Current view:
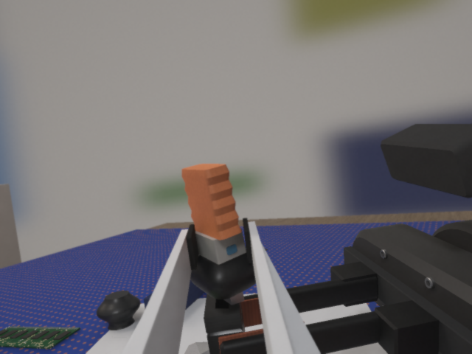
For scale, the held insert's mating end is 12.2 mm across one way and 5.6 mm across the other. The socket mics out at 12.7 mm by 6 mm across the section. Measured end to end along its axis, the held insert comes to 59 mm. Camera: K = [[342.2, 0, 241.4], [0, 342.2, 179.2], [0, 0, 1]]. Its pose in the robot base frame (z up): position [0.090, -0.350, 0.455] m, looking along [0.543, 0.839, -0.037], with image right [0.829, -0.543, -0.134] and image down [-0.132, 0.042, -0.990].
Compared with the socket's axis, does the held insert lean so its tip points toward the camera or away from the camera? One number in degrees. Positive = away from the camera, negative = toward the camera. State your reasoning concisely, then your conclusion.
If it were straight, the held insert would be seen about 61° from end-on
It's seen about 62° from end-on
Its back end leans 62 - 61 = 1° away from the camera, so its tip points toward the camera
Answer: -1
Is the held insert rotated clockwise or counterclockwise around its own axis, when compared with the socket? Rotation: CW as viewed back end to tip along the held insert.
Counterclockwise
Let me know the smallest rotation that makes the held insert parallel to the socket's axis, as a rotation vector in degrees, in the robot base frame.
[2, 2, 0]
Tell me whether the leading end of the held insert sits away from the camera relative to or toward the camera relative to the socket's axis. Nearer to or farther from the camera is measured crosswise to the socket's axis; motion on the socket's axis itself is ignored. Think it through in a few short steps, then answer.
Tip at x=231, y=299, socket at x=222, y=301
Gap along the axis ≈ 1.4 mm
Pushed straight in, it lands at x=232, y=302
Its miss has a component of 2.2 px toward the camera
Scale that way ≈ 1.18 px/mm
Offset = 2.2 / 1.18 = 1.9 mm
Answer: Toward
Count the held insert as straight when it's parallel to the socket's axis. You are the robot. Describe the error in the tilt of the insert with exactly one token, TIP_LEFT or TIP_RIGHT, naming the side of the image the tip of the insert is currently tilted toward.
TIP_RIGHT
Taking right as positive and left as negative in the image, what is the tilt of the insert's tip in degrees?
3°
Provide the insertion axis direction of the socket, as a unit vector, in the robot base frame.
[0.08, 0.11, -0.99]
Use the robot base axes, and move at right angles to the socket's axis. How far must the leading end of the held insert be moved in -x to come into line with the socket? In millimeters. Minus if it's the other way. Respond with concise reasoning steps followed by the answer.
Move right ≈ -4.3 mm, along [0.89, -0.46, 0.02]
Move away from the camera ≈ 1.9 mm, along [0.45, 0.88, 0.14]
x: -4.3 × 0.89 + 1.9 × 0.45 = -3.0 mm
Answer: +3.0
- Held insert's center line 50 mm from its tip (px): x=207, y=188
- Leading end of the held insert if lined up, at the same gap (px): x=221, y=298
